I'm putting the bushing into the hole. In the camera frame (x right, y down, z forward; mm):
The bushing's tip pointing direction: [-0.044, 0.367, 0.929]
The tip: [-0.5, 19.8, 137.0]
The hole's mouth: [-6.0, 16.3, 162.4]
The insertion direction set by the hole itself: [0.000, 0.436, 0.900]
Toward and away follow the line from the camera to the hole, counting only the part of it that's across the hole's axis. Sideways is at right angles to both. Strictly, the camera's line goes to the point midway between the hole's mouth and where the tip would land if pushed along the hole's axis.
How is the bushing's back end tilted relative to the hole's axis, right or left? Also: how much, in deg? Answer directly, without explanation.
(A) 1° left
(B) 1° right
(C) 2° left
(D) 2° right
D
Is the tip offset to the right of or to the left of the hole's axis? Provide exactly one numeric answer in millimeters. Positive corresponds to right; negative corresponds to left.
5
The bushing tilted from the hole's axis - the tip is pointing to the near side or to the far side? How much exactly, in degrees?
5° to the far side
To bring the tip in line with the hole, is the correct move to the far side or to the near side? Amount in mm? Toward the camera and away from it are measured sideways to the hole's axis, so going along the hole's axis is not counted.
15 mm to the far side
